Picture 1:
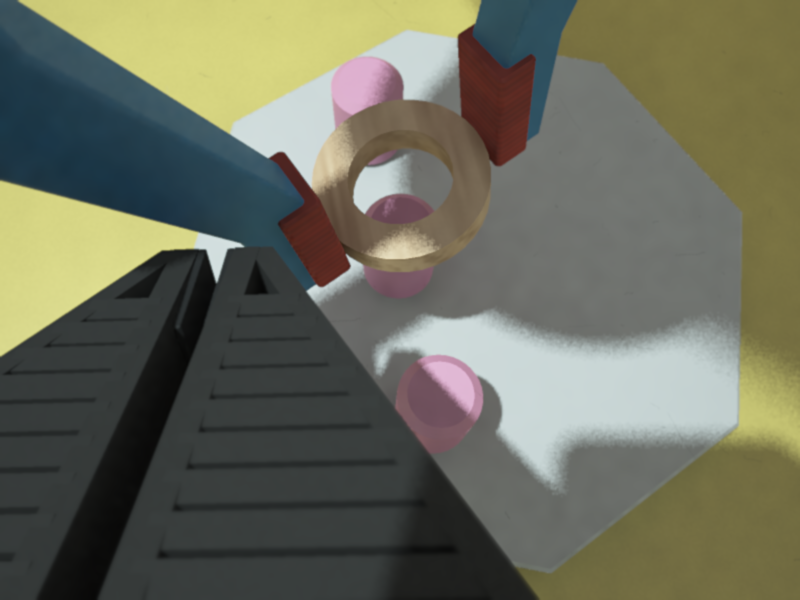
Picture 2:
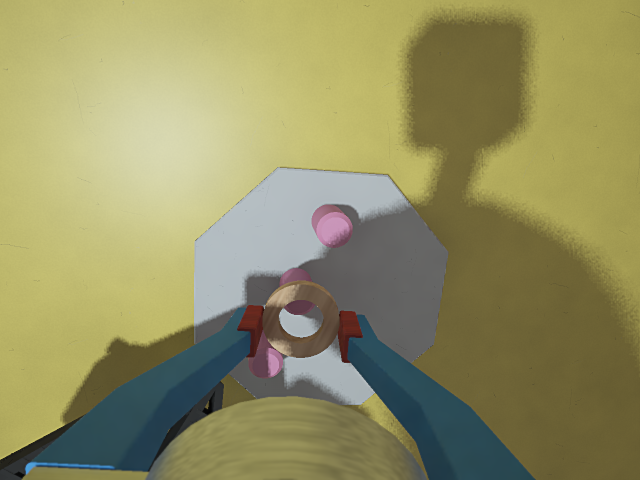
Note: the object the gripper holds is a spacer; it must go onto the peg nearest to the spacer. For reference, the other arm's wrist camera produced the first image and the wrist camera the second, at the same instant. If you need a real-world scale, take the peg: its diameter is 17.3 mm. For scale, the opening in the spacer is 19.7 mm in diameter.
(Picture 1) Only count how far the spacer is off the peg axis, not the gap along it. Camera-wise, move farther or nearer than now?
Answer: Farther
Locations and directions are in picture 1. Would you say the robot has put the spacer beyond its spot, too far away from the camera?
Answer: No
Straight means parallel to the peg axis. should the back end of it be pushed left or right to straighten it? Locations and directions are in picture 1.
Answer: right
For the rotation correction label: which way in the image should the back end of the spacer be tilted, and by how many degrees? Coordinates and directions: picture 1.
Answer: Right, 8°
